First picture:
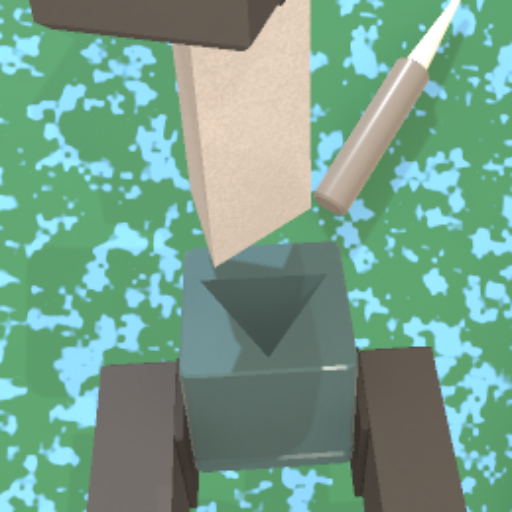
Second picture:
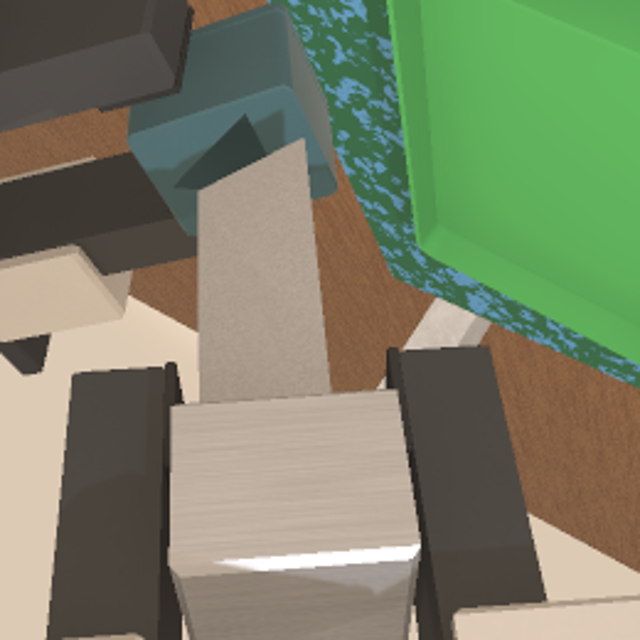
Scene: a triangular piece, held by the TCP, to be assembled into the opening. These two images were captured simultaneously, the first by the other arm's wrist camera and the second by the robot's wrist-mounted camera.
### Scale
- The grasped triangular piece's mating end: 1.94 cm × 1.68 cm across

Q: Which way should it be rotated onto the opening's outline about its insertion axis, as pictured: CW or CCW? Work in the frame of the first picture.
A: CCW

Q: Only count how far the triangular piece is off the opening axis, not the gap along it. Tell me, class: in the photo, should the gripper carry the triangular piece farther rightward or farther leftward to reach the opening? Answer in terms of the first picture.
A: It should carry it farther rightward.

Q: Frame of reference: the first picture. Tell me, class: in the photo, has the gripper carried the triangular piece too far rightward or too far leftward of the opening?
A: It has carried it too far leftward.

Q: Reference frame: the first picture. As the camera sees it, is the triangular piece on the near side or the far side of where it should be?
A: the far side

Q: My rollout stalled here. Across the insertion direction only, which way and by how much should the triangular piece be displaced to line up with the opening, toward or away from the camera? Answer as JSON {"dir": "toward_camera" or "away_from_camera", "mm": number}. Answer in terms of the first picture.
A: {"dir": "toward_camera", "mm": 7}

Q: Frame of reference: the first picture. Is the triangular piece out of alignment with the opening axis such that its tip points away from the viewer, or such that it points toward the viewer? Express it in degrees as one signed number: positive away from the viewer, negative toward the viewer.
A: 0

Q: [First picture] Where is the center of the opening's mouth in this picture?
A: (265, 302)

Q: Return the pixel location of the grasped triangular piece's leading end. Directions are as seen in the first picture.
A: (238, 220)

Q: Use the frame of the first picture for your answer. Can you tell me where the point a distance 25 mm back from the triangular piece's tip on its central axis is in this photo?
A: (226, 65)

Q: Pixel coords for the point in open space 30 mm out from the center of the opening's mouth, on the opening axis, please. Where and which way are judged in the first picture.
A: (255, 131)

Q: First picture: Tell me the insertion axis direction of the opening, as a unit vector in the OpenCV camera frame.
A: [0.00, 0.72, 0.70]

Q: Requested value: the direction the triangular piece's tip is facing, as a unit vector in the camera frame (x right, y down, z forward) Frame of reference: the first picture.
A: [0.00, 0.72, 0.69]

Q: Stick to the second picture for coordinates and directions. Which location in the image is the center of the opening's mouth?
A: (235, 167)

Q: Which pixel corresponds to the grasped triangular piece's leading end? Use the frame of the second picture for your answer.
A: (269, 186)

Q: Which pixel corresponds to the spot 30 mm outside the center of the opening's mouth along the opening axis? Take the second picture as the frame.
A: (240, 305)

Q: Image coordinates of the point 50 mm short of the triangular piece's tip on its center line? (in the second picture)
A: (289, 462)

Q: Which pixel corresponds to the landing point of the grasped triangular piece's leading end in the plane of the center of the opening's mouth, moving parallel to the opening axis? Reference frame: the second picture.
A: (267, 141)

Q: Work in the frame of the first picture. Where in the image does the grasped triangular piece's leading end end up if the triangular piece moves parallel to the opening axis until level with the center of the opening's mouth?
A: (243, 274)

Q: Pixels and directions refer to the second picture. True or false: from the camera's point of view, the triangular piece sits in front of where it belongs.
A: True

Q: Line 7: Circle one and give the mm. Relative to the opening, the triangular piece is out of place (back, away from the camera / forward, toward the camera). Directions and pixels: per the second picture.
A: Forward, toward the camera, 5 mm
